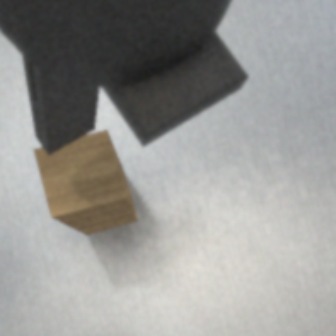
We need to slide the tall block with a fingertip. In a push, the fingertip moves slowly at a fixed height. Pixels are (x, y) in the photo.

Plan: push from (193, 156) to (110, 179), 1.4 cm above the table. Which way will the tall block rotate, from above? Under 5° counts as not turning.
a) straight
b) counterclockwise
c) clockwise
b
